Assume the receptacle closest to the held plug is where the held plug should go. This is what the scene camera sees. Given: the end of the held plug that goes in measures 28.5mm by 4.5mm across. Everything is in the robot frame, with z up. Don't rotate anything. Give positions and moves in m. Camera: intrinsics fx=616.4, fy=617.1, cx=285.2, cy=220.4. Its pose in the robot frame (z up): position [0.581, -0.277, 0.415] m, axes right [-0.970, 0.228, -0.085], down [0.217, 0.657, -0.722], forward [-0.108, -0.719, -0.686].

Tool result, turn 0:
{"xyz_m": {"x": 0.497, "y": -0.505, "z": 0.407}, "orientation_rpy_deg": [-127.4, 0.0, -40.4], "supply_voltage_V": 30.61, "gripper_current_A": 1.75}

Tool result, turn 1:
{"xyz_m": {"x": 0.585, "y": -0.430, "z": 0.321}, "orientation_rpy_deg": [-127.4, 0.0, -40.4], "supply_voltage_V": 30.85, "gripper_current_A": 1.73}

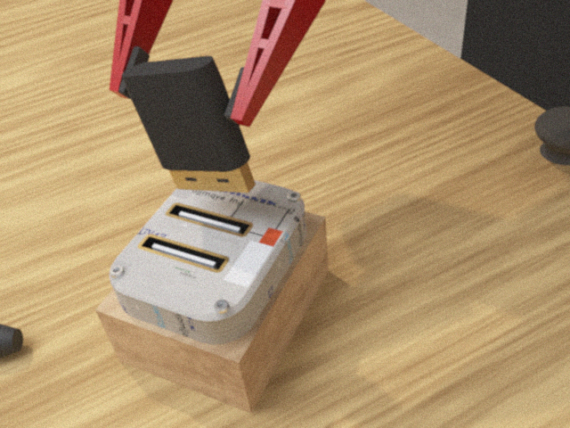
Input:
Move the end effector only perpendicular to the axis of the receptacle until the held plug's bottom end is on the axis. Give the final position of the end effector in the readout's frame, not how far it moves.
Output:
{"x": 0.589, "y": -0.433, "z": 0.321}
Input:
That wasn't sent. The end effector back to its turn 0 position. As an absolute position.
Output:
{"x": 0.497, "y": -0.505, "z": 0.407}
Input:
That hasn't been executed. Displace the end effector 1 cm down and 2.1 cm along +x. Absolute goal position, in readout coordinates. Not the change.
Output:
{"x": 0.606, "y": -0.430, "z": 0.311}
